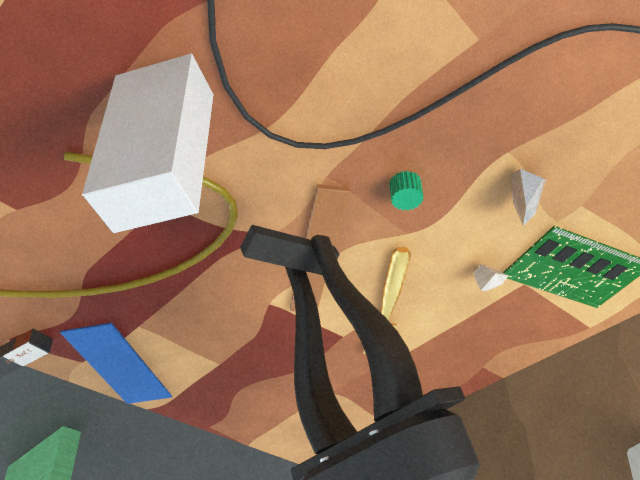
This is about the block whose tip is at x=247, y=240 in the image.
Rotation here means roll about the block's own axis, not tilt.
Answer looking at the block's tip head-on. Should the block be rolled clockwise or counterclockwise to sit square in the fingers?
Clockwise
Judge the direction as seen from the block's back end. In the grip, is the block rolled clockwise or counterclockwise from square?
Clockwise
